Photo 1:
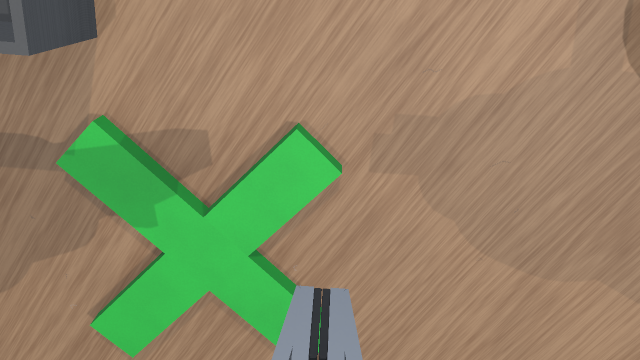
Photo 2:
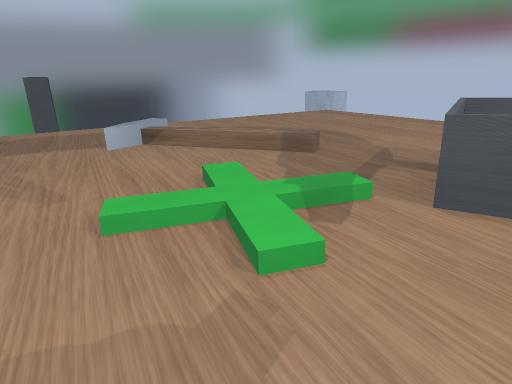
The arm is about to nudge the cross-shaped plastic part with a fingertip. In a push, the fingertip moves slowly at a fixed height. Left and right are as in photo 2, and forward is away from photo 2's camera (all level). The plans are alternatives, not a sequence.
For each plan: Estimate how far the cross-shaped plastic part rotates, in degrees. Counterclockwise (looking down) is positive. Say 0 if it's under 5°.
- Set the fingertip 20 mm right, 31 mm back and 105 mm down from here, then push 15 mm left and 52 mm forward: 0
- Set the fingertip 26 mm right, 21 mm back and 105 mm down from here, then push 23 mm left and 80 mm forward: 9
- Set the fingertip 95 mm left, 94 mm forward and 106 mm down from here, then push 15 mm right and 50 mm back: 17
